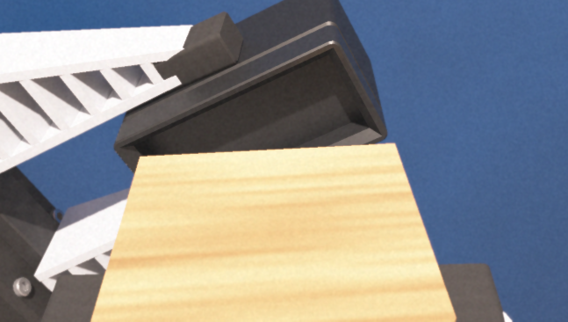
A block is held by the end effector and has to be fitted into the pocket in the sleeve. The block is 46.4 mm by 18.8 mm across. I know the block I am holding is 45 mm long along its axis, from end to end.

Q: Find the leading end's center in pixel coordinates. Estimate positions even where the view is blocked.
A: [271, 191]
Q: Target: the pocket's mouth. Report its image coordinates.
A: [251, 141]
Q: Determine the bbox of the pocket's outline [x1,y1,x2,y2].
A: [131, 59, 370, 214]
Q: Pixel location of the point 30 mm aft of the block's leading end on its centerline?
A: [274, 305]
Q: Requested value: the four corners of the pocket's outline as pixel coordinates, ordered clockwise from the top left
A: [131, 150], [329, 59], [370, 132], [183, 214]
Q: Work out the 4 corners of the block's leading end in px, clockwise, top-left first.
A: [140, 155], [394, 142], [390, 224], [153, 239]
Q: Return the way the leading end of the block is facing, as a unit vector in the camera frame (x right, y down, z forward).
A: [-0.09, -0.45, 0.89]
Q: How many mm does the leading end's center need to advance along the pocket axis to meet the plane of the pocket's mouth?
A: 22.7 mm
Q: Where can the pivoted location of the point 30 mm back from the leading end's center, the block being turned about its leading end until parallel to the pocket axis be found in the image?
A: [268, 317]
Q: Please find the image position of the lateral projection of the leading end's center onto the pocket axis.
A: [246, 209]
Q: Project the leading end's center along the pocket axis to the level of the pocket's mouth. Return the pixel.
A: [272, 126]
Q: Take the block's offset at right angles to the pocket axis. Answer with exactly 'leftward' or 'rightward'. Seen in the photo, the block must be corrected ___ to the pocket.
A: leftward
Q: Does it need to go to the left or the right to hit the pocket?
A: left
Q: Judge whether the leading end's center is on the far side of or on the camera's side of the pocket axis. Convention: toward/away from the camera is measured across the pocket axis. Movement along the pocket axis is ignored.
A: Camera's side
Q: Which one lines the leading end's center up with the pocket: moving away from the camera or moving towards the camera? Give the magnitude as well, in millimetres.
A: Away, 4.4 mm
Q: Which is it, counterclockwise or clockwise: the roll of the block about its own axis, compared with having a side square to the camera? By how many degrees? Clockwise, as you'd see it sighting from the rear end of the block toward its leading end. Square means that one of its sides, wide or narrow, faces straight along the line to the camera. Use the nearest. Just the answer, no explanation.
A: Counterclockwise, 1°
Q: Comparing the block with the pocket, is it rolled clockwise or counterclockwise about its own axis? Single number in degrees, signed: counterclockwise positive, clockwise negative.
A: -26
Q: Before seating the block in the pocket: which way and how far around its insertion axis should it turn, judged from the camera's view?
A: counterclockwise 26°
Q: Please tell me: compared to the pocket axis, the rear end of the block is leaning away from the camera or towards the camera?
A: Towards
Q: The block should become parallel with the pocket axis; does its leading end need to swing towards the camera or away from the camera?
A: Towards
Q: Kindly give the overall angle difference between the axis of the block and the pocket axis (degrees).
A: 5°
